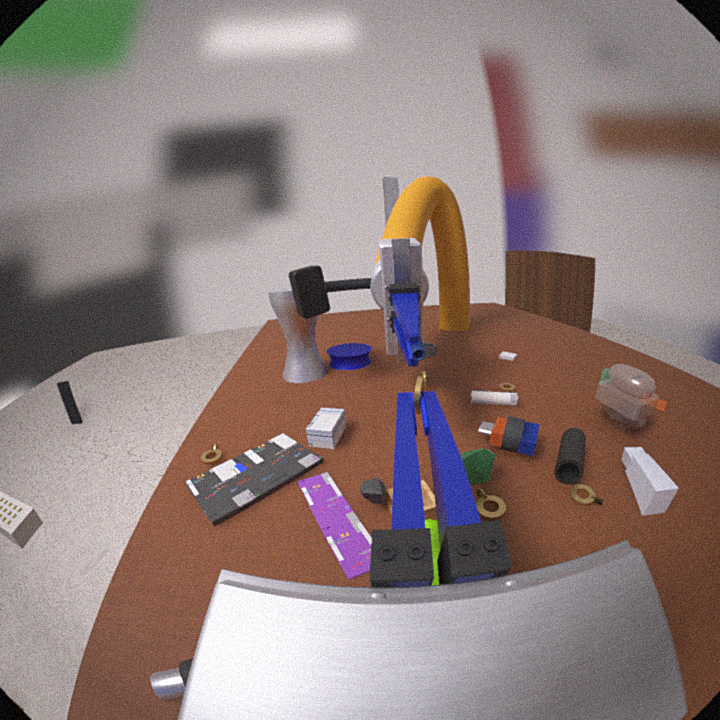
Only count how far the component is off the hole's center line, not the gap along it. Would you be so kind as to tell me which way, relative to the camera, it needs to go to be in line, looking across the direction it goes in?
Away from the camera
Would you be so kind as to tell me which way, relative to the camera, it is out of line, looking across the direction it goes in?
Toward the camera
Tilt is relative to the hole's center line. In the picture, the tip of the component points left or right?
right
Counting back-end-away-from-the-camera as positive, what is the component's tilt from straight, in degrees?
6 degrees
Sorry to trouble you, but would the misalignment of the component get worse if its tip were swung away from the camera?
No
